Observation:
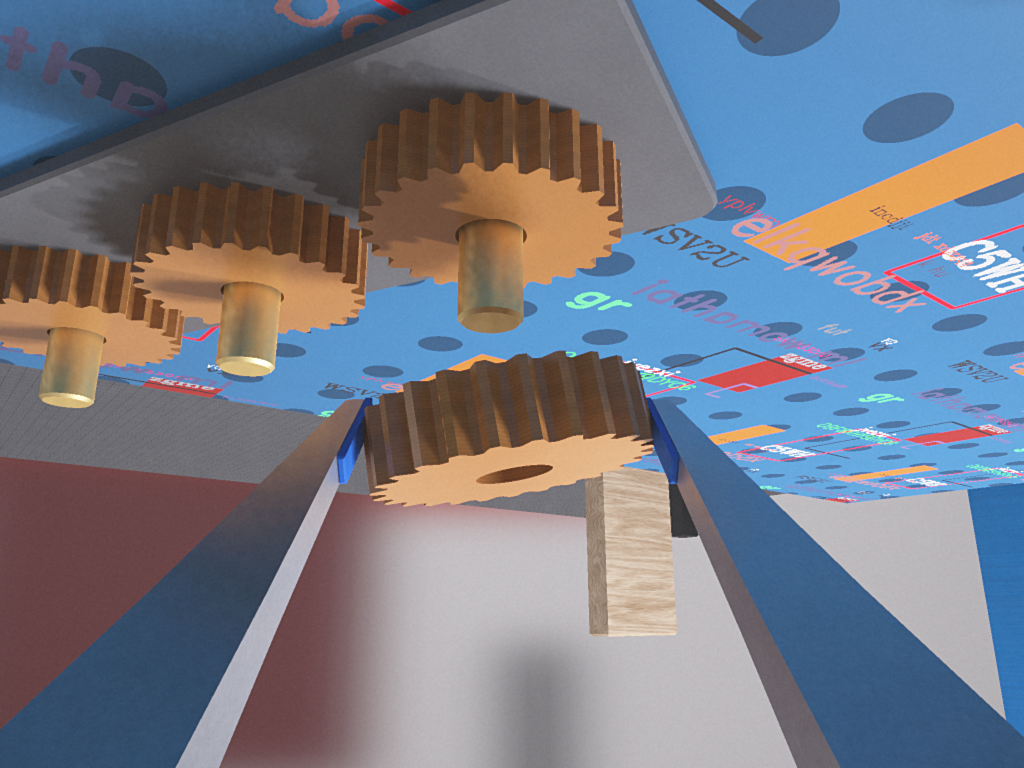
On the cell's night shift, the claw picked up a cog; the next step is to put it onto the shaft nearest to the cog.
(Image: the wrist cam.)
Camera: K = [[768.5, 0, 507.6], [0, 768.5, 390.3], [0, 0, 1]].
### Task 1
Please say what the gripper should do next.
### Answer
Swing the cog's tail end 10 degrees left, pivoting on its leading end. Shift the cog 0.002 m left. Then push it straight on.

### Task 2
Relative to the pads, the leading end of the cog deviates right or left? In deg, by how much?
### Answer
10 degrees left
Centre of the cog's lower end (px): [501, 402]
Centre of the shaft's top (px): [490, 323]
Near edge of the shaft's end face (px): [490, 312]
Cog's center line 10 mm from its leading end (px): [510, 452]
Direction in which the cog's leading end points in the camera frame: [-0.17, -0.94, 0.28]
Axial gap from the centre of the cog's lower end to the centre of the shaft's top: 0.016 m
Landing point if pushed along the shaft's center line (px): [501, 323]
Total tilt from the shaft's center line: 10 degrees
